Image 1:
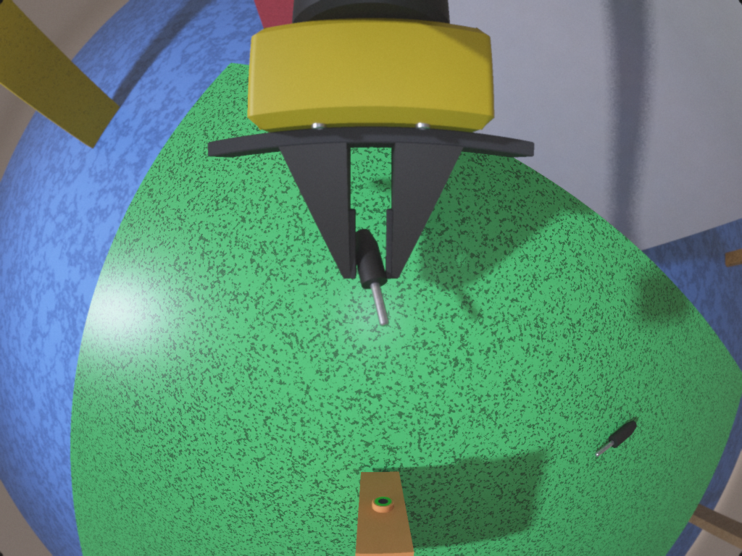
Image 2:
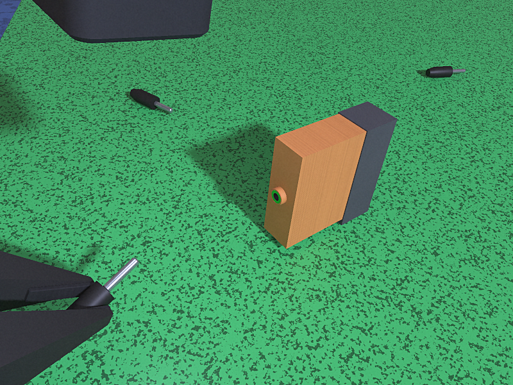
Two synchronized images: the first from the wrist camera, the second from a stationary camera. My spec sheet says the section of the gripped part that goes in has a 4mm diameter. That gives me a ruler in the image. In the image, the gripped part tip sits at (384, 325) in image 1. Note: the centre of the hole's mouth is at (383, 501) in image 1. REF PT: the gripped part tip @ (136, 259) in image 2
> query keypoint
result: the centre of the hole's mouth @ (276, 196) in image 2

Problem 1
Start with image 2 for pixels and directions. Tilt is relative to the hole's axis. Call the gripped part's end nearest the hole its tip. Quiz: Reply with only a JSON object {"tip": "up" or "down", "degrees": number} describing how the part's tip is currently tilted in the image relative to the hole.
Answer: {"tip": "up", "degrees": 20.1}
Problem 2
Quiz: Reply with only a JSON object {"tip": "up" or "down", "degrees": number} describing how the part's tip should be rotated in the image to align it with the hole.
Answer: {"tip": "down", "degrees": 20.1}
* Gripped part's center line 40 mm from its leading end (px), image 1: (363, 238)
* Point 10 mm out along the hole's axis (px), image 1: (383, 484)
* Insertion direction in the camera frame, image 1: [0.00, 0.99, -0.13]
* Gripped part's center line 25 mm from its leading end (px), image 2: (92, 302)
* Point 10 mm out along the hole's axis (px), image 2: (261, 203)
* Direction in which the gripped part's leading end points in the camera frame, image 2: [0.64, -0.65, 0.41]
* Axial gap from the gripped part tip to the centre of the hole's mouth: 80 mm
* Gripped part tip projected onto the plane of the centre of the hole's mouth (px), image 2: (276, 196)
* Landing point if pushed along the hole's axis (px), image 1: (383, 501)
